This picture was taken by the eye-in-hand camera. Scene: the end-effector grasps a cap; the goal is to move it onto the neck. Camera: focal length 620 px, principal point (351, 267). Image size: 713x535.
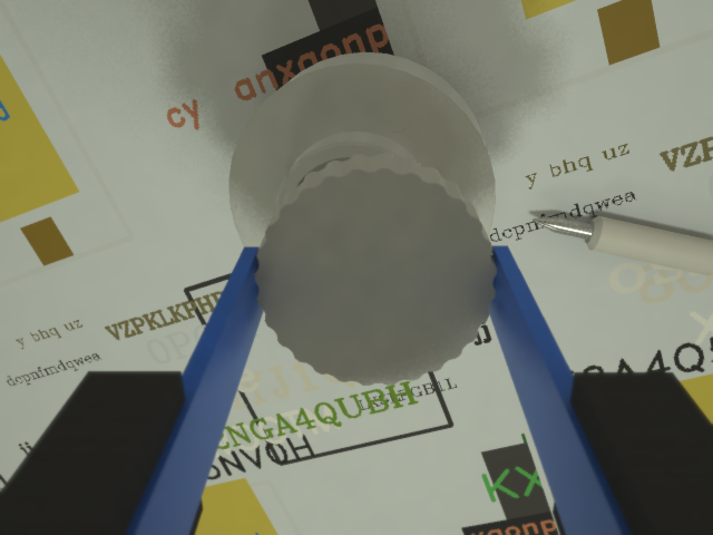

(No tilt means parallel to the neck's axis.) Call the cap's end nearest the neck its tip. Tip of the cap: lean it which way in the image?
Right
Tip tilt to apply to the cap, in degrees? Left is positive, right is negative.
-4°
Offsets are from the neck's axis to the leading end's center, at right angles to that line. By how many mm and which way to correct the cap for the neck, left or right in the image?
8 mm left
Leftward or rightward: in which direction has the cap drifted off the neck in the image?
Rightward
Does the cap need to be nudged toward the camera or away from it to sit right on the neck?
Away from it
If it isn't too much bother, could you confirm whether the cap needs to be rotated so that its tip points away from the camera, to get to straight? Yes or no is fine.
No
